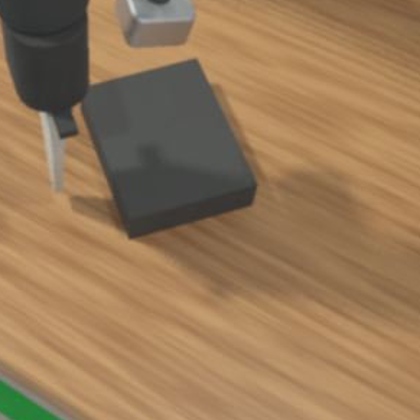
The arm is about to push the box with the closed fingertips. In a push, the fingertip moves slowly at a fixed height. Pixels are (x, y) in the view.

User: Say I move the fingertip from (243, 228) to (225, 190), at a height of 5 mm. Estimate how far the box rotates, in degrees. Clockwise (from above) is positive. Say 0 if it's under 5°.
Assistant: -8
